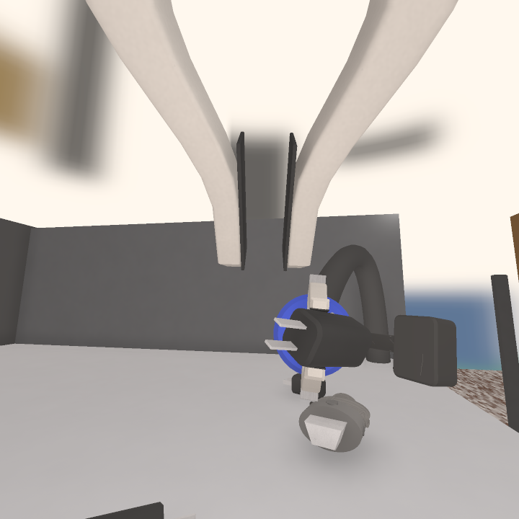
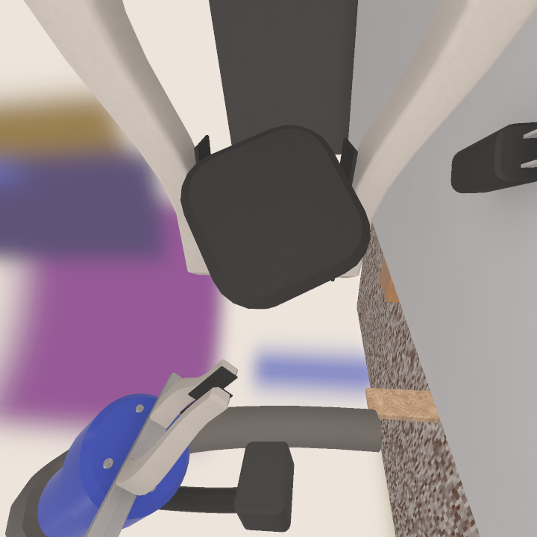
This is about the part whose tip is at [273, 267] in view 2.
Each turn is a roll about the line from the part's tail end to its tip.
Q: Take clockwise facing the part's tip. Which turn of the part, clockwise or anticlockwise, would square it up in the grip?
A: anticlockwise

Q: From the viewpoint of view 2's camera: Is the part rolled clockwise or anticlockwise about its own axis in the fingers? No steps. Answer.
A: anticlockwise

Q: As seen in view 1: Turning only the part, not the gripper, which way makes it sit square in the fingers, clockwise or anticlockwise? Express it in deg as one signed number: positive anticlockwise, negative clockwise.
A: +26.3

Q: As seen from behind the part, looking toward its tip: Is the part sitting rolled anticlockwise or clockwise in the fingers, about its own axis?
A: anticlockwise
